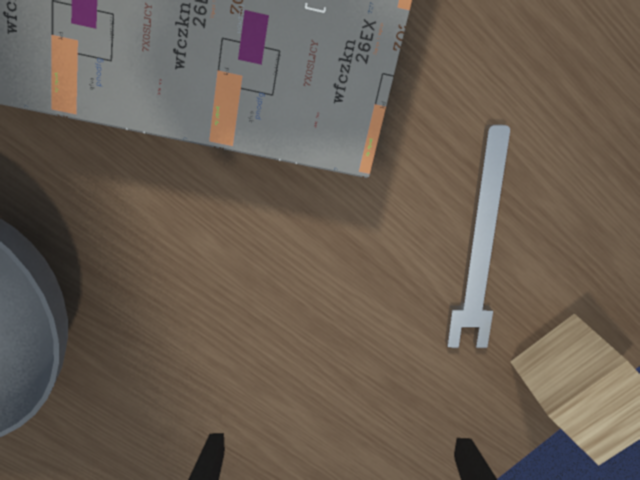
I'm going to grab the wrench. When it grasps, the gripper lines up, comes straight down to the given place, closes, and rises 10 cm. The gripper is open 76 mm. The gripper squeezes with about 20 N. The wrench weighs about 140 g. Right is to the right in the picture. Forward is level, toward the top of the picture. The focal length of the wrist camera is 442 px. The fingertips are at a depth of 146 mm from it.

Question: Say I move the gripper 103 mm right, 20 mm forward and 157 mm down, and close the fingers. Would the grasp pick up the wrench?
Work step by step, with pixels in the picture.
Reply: Open fingertips: (428, 232) and (543, 235)
Their height above the table: 12 mm
Way in: clear.
Between the pads: nothing. They close 5 mm short of it.
Answer: No.

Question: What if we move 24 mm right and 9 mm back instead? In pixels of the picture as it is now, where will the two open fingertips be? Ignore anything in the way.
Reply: (299, 461) and (524, 465)

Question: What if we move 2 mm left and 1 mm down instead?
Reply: (218, 438) and (447, 442)

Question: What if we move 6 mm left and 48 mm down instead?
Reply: (233, 356) and (409, 360)
